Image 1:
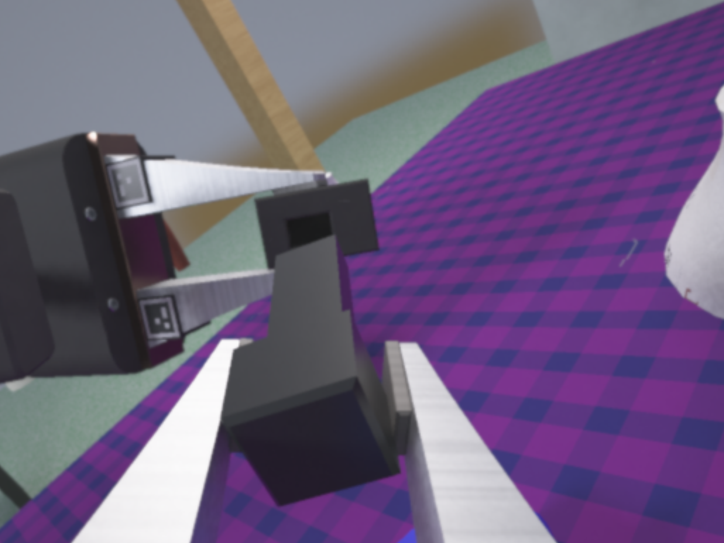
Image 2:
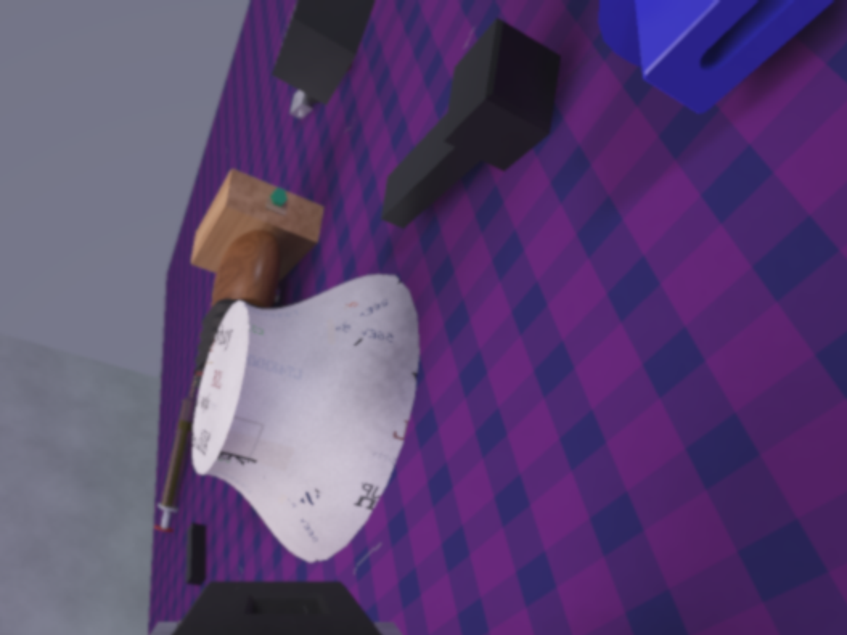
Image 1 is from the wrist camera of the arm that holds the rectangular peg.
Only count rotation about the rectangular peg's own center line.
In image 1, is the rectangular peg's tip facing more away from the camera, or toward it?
Away
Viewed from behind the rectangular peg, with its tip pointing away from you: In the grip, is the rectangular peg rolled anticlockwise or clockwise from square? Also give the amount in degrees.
Anticlockwise, 22.2°
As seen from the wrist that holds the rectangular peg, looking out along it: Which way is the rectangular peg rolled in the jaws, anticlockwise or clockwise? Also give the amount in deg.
Anticlockwise, 22.2°
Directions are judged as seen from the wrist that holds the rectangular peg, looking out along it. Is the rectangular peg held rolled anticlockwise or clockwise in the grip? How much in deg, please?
Anticlockwise, 22.2°
